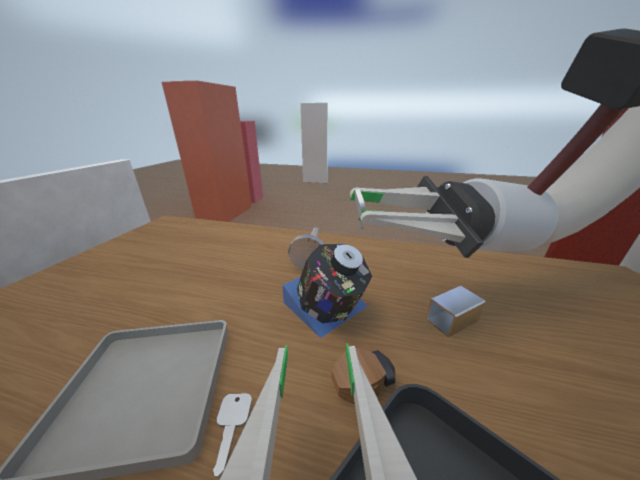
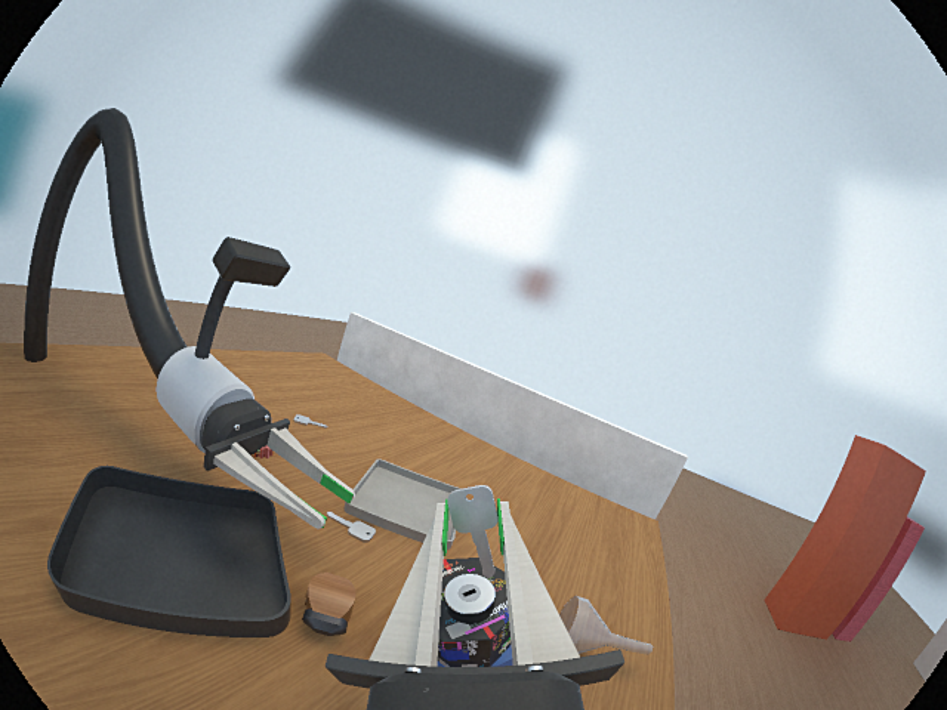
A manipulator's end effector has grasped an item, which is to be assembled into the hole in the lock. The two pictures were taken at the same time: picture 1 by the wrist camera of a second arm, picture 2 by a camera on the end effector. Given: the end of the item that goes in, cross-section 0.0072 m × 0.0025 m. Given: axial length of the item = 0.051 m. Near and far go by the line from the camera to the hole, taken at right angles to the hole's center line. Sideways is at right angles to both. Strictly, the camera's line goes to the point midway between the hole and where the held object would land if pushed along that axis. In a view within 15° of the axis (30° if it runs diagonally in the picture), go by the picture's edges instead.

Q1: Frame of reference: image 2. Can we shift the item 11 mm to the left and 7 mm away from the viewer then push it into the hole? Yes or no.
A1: No. Swing the item's back end 11.2° to the right and 27.7° toward the viewer, pivoting on its tip. Roll it 26.6° anticlockwise, as seen from its back end. Then make that move, and push it straight in.
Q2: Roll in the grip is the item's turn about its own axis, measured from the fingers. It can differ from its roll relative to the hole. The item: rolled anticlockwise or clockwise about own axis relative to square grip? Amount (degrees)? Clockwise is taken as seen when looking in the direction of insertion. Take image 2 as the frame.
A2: Hard to tell from this view: somewhere between 27.0° clockwise and 9.0° anticlockwise. I'd look again from closer, or from another side.
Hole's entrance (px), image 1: (348, 255)
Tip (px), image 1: (361, 228)
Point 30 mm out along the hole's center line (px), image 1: (359, 234)
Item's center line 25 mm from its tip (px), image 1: (360, 214)
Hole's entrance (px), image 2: (469, 592)
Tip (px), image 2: (489, 577)
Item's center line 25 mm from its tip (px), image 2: (479, 535)
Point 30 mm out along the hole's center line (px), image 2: (467, 564)
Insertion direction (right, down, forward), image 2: [0.01, 0.94, 0.34]
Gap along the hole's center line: 27 mm
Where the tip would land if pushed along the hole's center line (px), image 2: (489, 602)
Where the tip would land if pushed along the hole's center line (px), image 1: (352, 247)
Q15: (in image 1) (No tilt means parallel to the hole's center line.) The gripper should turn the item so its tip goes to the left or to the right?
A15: So the tip goes to the left.
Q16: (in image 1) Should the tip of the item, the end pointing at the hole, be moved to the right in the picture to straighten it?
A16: No
